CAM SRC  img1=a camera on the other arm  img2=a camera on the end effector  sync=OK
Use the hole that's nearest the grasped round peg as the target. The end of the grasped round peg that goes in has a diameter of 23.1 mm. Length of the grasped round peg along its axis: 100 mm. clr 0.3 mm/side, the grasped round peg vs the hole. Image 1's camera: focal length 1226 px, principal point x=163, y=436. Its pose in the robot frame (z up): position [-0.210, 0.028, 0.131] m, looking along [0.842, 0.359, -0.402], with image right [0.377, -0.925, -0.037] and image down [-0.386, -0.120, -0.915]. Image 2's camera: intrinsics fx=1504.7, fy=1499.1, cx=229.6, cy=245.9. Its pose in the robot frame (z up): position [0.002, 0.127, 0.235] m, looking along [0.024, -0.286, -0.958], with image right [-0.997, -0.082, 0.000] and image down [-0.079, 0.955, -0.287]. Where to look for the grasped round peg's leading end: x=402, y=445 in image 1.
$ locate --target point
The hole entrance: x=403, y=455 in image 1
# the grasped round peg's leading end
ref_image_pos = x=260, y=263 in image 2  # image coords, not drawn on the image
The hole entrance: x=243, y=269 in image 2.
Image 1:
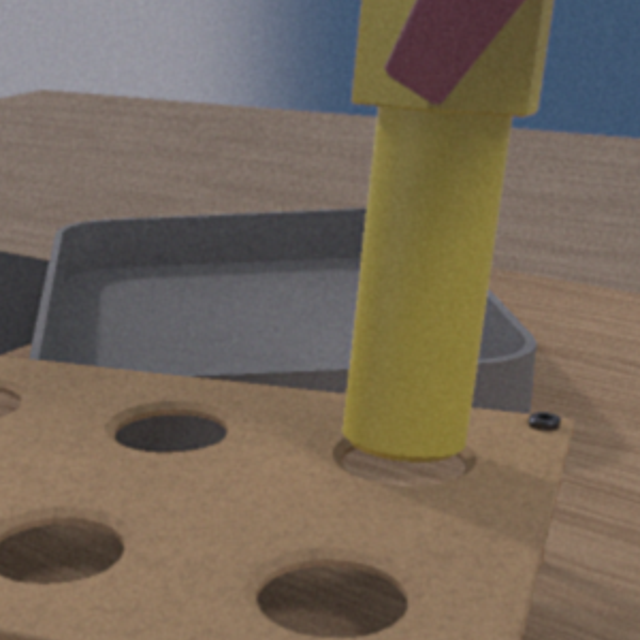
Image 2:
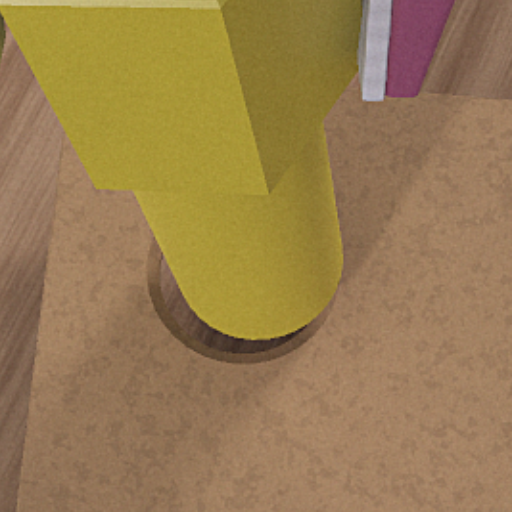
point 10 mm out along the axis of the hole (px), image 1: x=405, y=407
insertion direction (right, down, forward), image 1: [0.04, 0.91, 0.40]
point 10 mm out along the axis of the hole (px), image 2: x=243, y=249
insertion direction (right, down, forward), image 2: [0.00, 0.29, 0.96]
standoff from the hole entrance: 3.0 mm
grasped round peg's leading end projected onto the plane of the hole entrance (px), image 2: x=260, y=269
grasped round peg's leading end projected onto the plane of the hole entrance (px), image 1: x=401, y=460
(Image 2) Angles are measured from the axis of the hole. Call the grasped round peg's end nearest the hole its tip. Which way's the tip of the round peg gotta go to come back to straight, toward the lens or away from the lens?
Away
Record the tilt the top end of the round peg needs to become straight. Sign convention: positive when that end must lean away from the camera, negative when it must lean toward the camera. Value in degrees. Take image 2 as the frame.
-3°
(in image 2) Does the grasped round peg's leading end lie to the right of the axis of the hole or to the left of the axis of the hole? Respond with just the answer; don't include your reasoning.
right
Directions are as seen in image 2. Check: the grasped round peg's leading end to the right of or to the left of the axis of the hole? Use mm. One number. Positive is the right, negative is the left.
2.4
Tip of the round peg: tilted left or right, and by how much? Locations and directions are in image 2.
Right by 7°
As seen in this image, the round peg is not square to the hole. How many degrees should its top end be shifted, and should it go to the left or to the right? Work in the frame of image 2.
7 degrees, to the right
